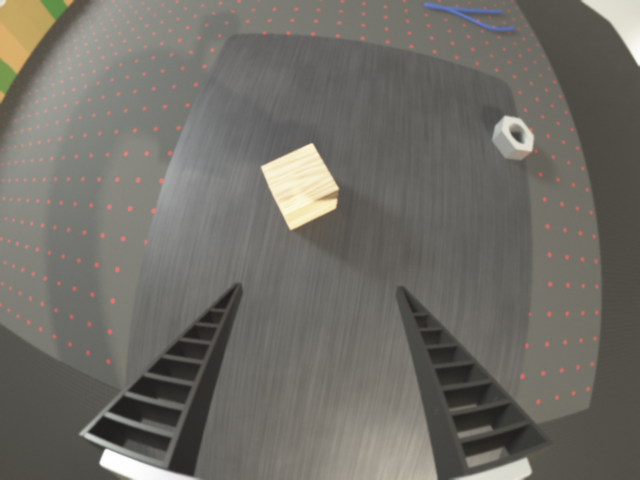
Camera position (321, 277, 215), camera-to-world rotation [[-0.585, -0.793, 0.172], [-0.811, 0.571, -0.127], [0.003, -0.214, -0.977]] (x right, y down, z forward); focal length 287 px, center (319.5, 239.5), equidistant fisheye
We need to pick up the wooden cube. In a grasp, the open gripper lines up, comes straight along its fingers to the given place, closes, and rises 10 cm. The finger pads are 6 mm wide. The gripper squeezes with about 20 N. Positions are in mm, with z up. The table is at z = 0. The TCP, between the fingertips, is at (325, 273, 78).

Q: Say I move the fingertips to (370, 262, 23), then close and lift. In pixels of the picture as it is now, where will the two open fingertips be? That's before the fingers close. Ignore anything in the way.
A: (241, 229) and (348, 231)

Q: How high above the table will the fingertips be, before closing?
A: 23 mm

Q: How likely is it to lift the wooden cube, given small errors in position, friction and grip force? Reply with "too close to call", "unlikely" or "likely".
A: unlikely

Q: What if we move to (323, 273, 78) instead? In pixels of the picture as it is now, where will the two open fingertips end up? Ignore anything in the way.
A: (245, 290) and (399, 293)

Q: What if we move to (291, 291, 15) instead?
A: (273, 345) and (380, 347)

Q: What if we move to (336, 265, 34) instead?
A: (261, 269) and (378, 272)

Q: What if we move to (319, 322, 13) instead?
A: (217, 335) and (321, 341)

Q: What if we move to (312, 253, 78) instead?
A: (290, 285) and (440, 285)

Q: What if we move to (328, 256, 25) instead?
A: (282, 273) and (393, 274)

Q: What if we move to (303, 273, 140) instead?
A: (227, 342) and (490, 338)

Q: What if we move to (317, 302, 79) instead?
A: (205, 333) and (359, 341)
